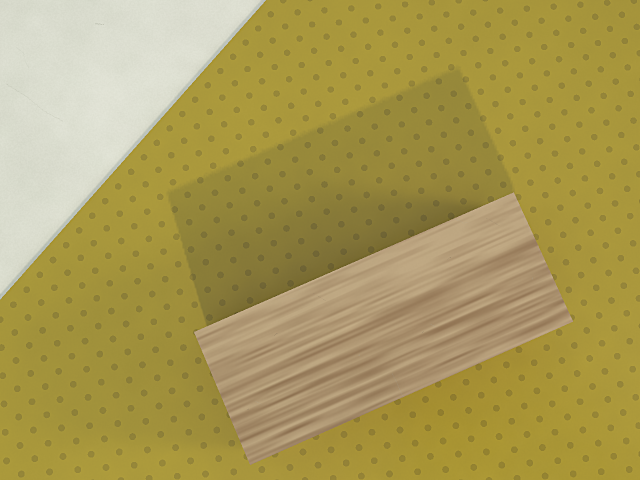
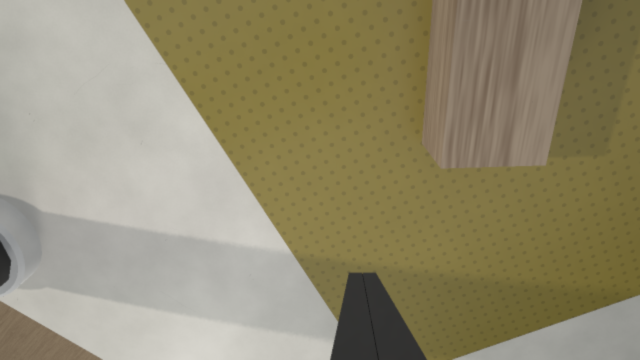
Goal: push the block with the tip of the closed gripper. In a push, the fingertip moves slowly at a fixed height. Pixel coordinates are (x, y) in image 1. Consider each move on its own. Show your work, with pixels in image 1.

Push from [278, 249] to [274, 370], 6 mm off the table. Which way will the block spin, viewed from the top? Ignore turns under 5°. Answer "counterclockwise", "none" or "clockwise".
Center of mass: [379, 325]
Looking along the push, its line passes 48 mm right of the center of mass.
Pushing on the right turns it counterclockwise.
Answer: counterclockwise

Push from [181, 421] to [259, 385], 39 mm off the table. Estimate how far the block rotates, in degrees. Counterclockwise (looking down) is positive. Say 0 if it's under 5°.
Center of mass: [379, 325]
Looking along the push, its line passes 1 mm right of the center of mass.
That leaves almost no lever to turn it.
Answer: 0

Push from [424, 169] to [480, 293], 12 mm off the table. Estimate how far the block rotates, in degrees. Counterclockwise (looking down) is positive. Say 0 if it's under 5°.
Center of mass: [379, 325]
Looking along the push, its line passes 50 mm left of the center of mass.
Pushing on the left turns it clockwise.
Answer: -26

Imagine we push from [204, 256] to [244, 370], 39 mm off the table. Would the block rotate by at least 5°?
Center of mass: [379, 325]
Looking along the push, its line passes 63 mm right of the center of mass.
Pushing on the right turns it counterclockwise.
Answer: Yes.

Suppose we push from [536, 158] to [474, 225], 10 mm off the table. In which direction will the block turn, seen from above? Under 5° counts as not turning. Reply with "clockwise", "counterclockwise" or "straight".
Center of mass: [379, 325]
Looking along the push, its line passes 1 mm left of the center of mass.
That leaves almost no lever to turn it.
Answer: straight

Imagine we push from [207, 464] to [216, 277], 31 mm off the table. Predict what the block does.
Center of mass: [379, 325]
Looking along the push, its line passes 74 mm left of the center of mass.
Pushing on the left turns it clockwise.
Answer: It slides, and turns clockwise by about 20° (seen from above).
